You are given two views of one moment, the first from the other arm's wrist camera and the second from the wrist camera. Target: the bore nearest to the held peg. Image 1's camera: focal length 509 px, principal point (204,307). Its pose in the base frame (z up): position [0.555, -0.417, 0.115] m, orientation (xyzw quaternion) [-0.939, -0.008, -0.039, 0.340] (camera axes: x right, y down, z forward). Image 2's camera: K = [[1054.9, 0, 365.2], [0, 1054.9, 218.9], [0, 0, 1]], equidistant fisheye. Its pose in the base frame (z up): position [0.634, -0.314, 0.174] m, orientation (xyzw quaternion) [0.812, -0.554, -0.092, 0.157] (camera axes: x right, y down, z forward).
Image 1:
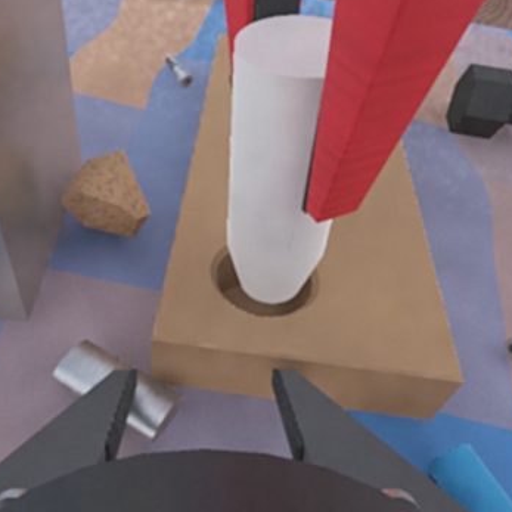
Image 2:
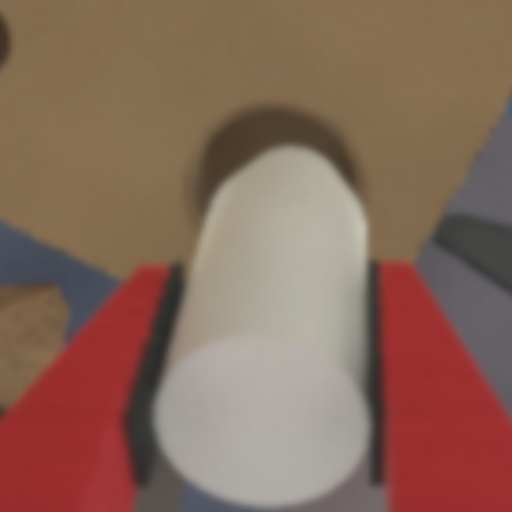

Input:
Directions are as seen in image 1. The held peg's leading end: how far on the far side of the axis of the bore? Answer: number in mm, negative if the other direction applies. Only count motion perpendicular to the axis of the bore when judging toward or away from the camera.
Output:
-2.1
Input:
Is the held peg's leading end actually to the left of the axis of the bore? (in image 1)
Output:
no
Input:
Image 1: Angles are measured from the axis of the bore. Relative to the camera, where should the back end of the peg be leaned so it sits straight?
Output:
Away from the camera
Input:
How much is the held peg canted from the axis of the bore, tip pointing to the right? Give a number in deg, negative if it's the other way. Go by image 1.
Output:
5
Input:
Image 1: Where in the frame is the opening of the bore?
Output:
(265,274)
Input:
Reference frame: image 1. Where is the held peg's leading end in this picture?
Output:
(270,279)
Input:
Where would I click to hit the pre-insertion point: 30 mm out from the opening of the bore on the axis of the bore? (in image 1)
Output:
(288,180)
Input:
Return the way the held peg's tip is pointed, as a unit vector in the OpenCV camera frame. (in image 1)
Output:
[0.01, 0.63, 0.78]
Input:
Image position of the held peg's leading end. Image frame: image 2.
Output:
(291,193)
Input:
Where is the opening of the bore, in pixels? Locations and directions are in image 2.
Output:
(274,192)
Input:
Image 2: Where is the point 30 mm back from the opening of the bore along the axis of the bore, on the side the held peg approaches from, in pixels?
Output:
(261,269)
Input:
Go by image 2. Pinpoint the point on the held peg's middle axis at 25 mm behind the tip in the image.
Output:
(281,271)
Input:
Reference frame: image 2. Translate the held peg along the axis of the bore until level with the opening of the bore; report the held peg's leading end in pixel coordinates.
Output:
(291,191)
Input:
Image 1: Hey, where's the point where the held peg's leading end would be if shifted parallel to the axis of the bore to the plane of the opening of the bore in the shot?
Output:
(269,281)
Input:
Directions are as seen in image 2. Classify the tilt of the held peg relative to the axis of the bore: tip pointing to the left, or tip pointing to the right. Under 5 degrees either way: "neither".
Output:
neither
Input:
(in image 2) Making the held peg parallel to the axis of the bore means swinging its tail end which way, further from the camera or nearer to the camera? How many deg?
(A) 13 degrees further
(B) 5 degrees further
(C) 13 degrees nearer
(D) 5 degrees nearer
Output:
D
